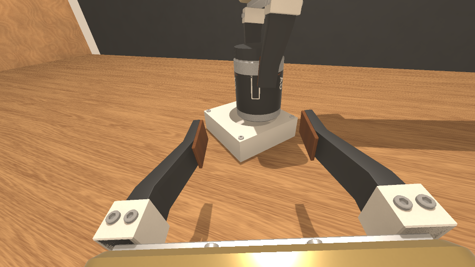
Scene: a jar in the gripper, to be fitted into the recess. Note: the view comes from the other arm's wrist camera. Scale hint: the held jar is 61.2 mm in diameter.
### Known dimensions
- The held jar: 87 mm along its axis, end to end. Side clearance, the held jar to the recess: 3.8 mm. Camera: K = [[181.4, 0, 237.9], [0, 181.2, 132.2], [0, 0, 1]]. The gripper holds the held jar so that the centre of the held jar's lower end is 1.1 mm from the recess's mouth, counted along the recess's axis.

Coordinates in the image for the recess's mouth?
[253, 113]
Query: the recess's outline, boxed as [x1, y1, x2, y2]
[229, 103, 277, 126]
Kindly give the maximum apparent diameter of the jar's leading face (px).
40
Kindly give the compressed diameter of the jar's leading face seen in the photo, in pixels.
18
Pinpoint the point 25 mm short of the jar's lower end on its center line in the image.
[258, 95]
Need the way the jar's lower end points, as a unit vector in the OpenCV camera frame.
[0.06, 0.85, 0.53]
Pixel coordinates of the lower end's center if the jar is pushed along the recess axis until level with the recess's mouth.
[258, 113]
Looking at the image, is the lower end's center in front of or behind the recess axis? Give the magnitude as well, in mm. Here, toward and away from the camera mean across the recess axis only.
Can't tell exactly from this view: somewhere between 8.0 mm in front and 5.0 mm behind. I'd look again from closer, or from another side.
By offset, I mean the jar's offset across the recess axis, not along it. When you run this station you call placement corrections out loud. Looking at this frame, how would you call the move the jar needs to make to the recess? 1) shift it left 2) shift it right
1
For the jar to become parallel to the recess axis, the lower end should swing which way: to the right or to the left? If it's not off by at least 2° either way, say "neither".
neither
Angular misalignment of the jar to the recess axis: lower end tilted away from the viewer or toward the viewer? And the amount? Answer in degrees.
1° toward
